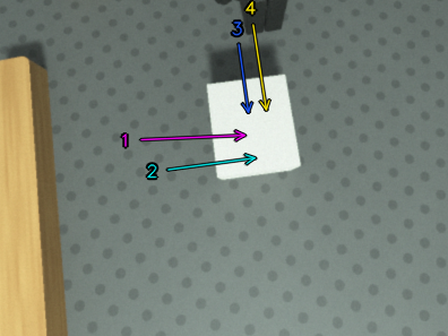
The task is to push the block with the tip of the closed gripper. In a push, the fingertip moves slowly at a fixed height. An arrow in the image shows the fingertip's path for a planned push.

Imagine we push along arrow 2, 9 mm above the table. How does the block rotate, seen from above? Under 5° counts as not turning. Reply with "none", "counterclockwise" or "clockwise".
counterclockwise
